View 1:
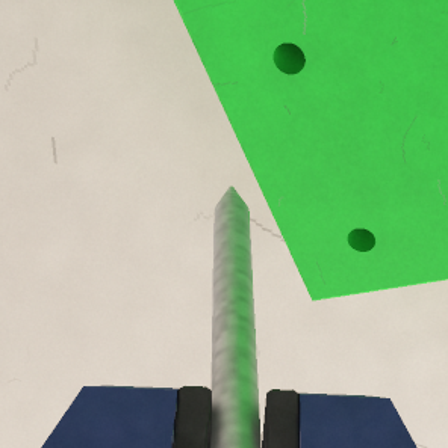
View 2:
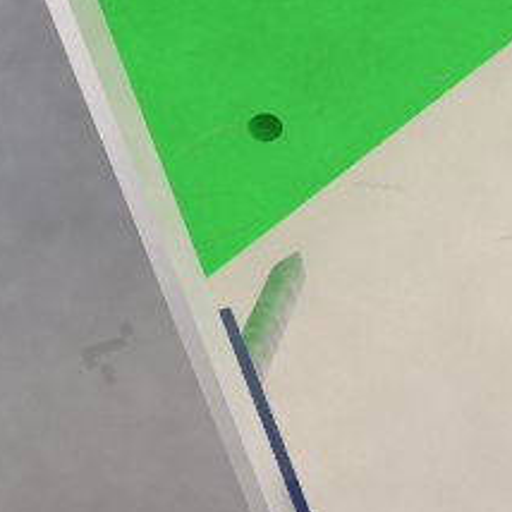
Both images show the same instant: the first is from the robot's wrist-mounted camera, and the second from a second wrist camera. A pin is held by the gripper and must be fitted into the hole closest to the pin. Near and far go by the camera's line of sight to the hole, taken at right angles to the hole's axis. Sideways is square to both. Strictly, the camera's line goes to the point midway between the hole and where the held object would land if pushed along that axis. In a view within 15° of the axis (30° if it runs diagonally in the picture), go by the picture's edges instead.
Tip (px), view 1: [231, 188]
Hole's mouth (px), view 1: [289, 58]
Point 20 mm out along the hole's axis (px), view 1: [243, 137]
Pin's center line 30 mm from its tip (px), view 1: [234, 368]
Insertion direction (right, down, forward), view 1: [0.22, -0.66, 0.72]
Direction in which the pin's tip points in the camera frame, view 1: [-0.09, -0.61, 0.79]
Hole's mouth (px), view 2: [265, 127]
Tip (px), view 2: [298, 253]
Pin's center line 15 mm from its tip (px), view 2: [267, 323]
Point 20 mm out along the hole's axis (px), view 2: [262, 237]
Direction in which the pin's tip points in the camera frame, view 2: [0.27, -0.38, 0.89]
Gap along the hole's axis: 23.9 mm
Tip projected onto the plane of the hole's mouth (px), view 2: [297, 118]
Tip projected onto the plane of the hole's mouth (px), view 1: [286, 88]
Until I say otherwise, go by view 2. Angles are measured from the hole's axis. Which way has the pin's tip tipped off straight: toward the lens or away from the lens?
Away from the lens, by 14.4°.
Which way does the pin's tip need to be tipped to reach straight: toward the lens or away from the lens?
Toward the lens, by 14.4°.
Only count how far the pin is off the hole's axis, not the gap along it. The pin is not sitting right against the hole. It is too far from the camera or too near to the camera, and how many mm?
Too near to the camera, by 1.3 mm.
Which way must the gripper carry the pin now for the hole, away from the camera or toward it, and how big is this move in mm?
Away from the camera, 1.3 mm.
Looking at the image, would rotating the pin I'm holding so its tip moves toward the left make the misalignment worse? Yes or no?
No
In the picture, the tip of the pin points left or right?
right
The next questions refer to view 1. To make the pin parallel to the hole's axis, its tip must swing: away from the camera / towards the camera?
Towards
